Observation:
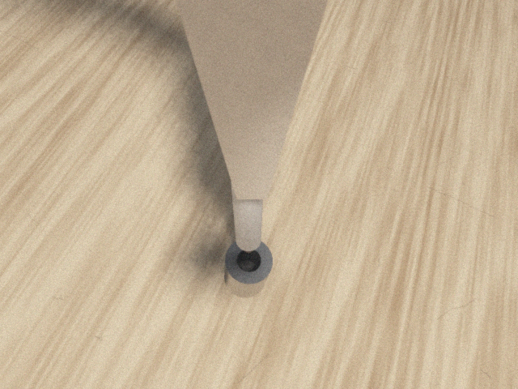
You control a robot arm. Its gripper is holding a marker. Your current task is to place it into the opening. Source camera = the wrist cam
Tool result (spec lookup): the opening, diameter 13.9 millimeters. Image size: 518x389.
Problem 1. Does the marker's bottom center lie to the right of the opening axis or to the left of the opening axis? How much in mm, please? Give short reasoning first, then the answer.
Bottom at (248, 252), opening at (249, 260)
Gap along the axis ≈ 2.4 mm
Pushed straight in, it lands at (248, 253)
Its miss has a component of 2.0 px to the left
Scale that way ≈ 1.75 px/mm
Offset = 2.0 / 1.75 = 1.1 mm
Answer: 1.1 mm left

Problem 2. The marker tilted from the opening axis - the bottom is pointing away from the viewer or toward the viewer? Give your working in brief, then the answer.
If it were straight, the marker would be seen about 19° from end-on
It's seen about 24° from end-on
Its rear end leans 24 - 19 = 5° away from the viewer, so its bottom points toward the viewer
Answer: toward

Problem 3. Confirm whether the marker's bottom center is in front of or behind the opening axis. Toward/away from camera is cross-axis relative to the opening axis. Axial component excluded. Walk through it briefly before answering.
Bottom at (248, 252), opening at (249, 260)
Gap along the axis ≈ 2.4 mm
Pushed straight in, it lands at (248, 253)
Its miss has a component of 5.9 px away from the viewer
Scale that way ≈ 1.69 px/mm
Offset = 5.9 / 1.69 = 3.5 mm
Answer: behind

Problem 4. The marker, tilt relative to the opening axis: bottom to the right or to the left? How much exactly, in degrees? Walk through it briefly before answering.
Bottom at (248, 252)
50 mm back along its center line: (247, 207)
If it were straight, that would be at (256, 217)
The difference has a component of 10.5 px to the left
At about 2.23 px/mm, that's 10.5 / 2.23 = 4.7 mm
Its rear end leans asin(4.7 / 50) = 5° that way, so its bottom points to the right
Answer: 5 degrees right

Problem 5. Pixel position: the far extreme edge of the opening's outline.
(251, 248)

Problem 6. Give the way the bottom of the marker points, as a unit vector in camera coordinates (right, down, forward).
[0.00, 0.53, 0.85]
